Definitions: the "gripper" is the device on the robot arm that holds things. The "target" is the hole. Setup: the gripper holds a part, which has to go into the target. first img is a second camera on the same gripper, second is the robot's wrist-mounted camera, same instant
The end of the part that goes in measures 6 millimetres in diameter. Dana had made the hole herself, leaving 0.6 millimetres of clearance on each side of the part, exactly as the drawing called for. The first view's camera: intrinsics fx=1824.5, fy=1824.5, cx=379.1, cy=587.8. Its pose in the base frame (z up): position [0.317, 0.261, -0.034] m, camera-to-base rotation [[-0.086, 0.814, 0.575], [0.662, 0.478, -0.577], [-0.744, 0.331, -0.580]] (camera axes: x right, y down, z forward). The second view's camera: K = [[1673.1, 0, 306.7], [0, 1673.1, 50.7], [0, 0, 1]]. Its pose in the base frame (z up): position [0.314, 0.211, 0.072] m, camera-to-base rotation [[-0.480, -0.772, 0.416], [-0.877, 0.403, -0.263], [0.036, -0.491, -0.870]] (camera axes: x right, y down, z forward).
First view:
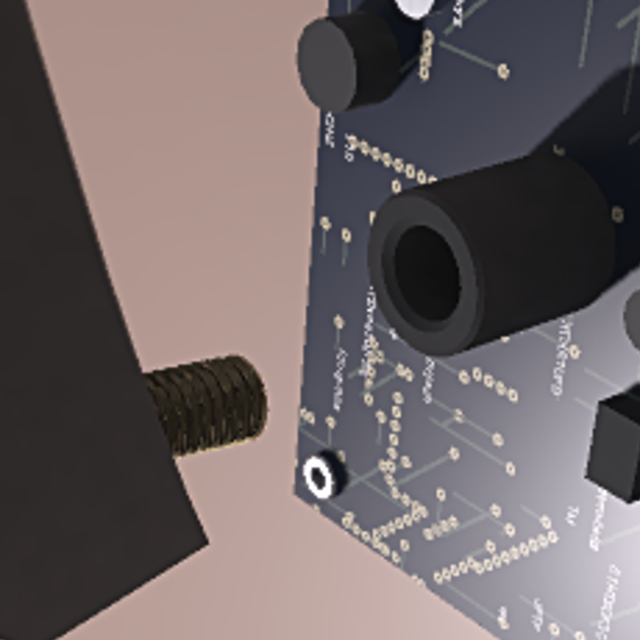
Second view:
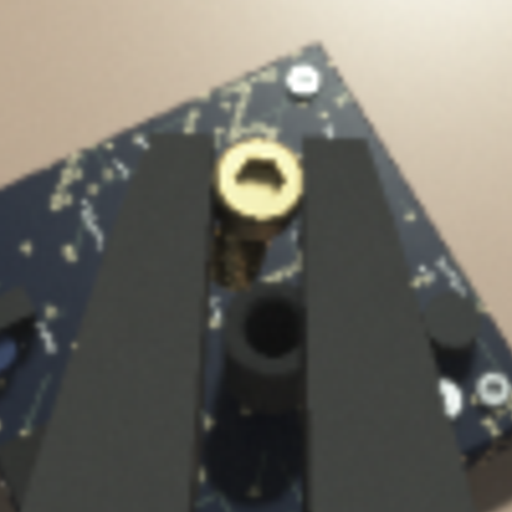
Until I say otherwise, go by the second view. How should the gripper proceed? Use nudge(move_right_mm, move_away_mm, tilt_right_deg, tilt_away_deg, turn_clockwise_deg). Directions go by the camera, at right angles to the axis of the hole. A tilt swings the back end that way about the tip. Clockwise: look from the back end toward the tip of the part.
nudge(4.7, 0.1, -6, 0, 0)
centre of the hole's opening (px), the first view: (420, 275)
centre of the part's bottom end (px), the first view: (245, 397)
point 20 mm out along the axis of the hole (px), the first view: (201, 345)
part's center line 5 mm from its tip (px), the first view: (180, 411)
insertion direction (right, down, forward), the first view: [0.74, -0.33, 0.58]
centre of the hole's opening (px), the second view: (273, 327)
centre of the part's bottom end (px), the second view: (233, 267)
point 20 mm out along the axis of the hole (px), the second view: (276, 265)
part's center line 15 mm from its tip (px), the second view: (249, 213)
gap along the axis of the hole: 19.5 mm
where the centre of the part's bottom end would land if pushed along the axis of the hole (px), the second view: (234, 328)
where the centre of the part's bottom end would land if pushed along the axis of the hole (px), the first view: (456, 325)
